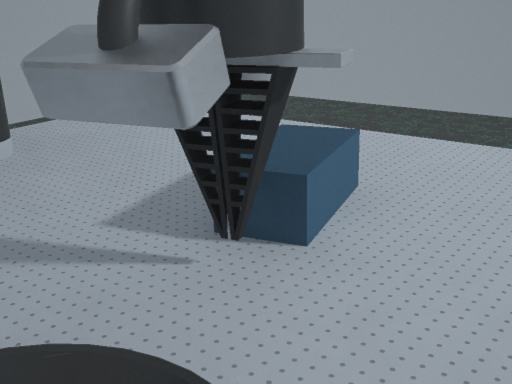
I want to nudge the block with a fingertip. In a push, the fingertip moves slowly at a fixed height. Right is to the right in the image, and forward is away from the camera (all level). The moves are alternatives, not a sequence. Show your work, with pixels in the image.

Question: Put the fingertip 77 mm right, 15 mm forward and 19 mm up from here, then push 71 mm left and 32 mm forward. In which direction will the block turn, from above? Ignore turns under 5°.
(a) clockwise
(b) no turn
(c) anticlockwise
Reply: Center of mass: [292, 176]
Path: [375, 188] to [244, 174]
Looking along the push, its line passes 45 mm left of the center of mass.
Pushing on the left turns it clockwise.
Answer: a

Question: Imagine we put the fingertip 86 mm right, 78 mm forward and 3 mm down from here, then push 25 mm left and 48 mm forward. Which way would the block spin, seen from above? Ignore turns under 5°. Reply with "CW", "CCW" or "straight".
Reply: Center of mass: [292, 176]
Path: [369, 188] to [322, 168]
Looking along the push, its line passes 42 mm right of the center of mass.
Pushing on the right turns it counterclockwise.
Answer: CCW

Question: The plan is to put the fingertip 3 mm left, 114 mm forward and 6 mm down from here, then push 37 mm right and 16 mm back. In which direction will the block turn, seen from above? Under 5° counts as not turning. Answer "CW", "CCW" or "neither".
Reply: Center of mass: [292, 176]
Path: [234, 180] to [287, 186]
Looking along the push, its line passes 13 mm left of the center of mass.
Pushing on the left turns it clockwise.
Answer: CW

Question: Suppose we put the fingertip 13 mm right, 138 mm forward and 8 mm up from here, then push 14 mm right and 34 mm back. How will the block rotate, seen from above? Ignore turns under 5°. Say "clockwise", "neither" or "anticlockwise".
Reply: Center of mass: [292, 176]
Path: [256, 151] to [276, 164]
The line of the push goes through the center of mass.
The fingertip meets that side 43° from head-on, so it slides along it, and the force ends up left of the center of mass.
That turns it clockwise.
Answer: clockwise

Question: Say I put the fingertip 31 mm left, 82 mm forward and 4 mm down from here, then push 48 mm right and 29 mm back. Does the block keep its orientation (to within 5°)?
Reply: Center of mass: [292, 176]
Path: [189, 194] to [263, 207]
Looking along the push, its line passes 35 mm right of the center of mass.
Pushing on the right turns it counterclockwise.
Answer: No

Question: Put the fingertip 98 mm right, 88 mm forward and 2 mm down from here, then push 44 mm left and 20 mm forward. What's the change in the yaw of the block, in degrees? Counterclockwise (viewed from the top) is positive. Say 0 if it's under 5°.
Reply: Center of mass: [292, 176]
Path: [384, 182] to [316, 175]
Looking along the push, its line passes 30 mm right of the center of mass.
Pushing on the right turns it counterclockwise.
Answer: 29

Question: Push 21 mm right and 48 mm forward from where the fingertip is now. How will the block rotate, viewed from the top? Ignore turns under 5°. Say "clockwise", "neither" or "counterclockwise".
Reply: Center of mass: [292, 176]
Path: [231, 237] to [270, 204]
The line of the push goes through the center of mass.
That leaves almost no lever to turn it.
Answer: neither
